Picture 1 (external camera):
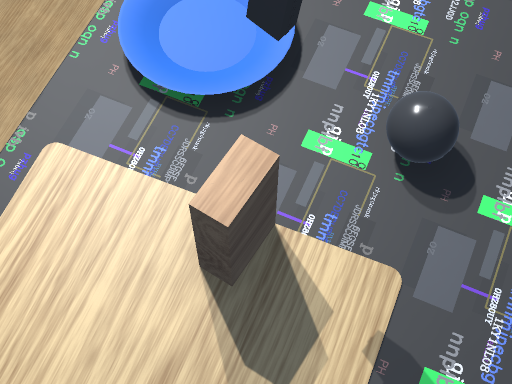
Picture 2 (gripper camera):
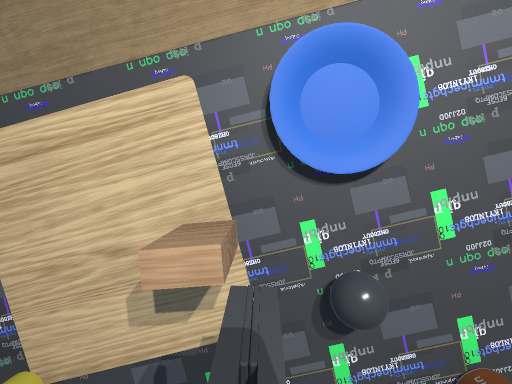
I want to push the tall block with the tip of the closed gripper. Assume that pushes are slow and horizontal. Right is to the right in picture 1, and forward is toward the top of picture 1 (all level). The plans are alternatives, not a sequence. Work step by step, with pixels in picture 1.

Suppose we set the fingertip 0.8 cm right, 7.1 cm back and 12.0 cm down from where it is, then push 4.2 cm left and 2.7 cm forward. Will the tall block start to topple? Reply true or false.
Center of mass: (236, 215)
Path: (279, 222) to (216, 186)
The push is 7.9 cm up, and the edge of the base is 1.5 cm past the center of mass.
Tipping takes table friction over about 0.2, and most tables have more.
Answer: true

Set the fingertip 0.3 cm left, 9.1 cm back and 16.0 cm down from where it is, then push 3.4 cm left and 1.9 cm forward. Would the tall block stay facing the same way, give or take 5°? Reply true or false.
Center of mass: (236, 215)
Path: (263, 272) to (215, 248)
Looking along the push, its line passes 2.4 cm left of the center of mass.
Pushing on the left turns it clockwise.
Answer: false

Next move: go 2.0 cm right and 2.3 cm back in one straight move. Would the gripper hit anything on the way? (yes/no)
Path of the gripper's tip: (270, 21) to (307, 55)
Height above the table: 19.9 cm to 19.9 cm
Nothing is in the way.
Answer: no
